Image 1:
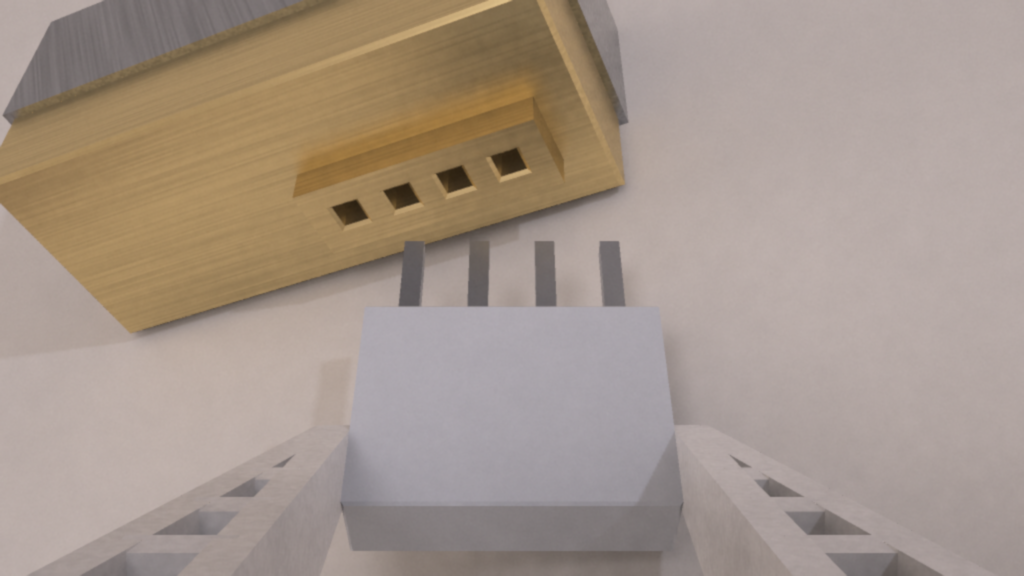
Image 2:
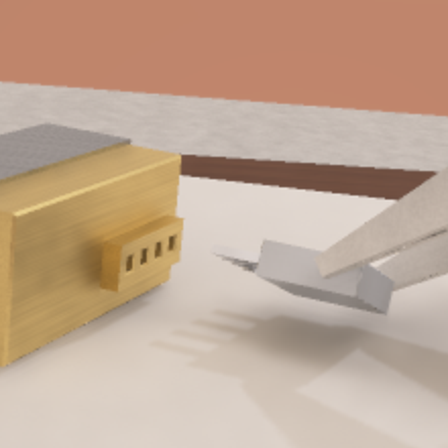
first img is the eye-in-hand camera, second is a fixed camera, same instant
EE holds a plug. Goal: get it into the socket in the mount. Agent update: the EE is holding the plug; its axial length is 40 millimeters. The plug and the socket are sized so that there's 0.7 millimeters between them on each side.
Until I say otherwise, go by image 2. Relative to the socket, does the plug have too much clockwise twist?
Yes.

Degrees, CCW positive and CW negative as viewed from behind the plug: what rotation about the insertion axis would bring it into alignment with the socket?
22°

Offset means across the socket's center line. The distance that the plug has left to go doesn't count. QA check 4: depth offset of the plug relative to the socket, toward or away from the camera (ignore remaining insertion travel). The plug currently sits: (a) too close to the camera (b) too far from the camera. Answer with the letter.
b

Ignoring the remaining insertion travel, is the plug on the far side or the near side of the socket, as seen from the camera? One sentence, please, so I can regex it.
It is on the far side.

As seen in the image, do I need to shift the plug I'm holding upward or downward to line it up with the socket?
downward

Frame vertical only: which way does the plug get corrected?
Toward the bottom

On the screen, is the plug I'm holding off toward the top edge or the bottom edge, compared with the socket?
top
